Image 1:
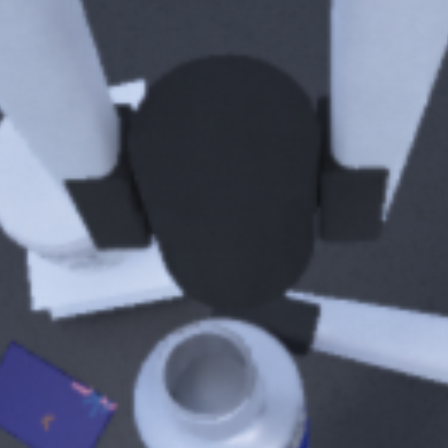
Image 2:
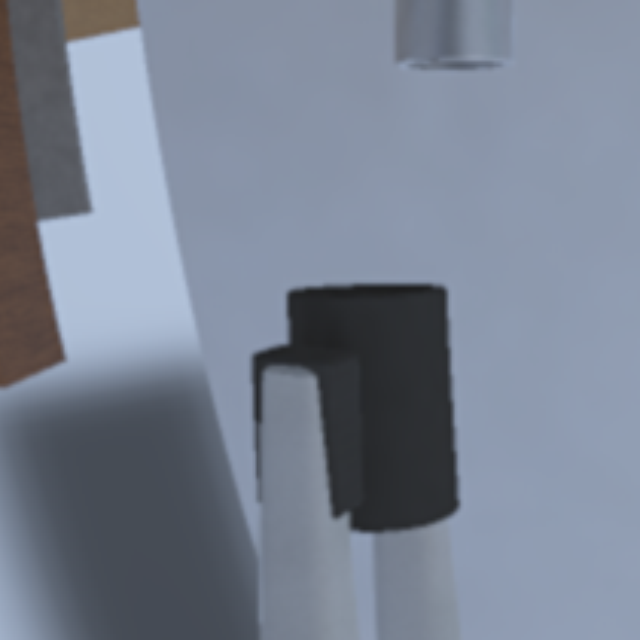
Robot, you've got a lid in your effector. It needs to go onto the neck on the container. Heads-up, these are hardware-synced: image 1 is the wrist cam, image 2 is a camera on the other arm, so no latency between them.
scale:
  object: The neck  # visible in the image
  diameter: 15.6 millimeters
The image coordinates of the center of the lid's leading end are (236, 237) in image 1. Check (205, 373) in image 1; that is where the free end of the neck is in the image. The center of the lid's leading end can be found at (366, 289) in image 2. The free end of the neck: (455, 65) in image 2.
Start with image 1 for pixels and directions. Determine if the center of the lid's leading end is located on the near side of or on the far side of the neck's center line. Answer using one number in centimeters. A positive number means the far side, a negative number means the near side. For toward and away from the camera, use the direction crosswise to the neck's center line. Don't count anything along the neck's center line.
0.68
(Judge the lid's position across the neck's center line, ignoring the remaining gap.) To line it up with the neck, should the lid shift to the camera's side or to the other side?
the camera's side
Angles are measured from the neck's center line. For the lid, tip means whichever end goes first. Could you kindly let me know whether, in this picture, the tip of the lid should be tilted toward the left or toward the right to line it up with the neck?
The tip should be tilted toward the right.
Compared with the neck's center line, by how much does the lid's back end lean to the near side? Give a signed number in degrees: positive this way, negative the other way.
3
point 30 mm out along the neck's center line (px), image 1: (173, 305)
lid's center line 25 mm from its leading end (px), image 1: (225, 151)
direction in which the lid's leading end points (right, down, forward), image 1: [-0.02, 0.30, 0.95]
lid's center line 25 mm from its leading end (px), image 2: (378, 481)
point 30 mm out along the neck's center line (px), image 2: (460, 297)
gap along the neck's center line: 2.82 cm
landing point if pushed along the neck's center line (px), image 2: (362, 63)
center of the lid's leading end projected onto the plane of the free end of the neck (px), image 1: (255, 310)
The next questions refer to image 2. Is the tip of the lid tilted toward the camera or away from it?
away
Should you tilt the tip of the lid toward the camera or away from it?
toward
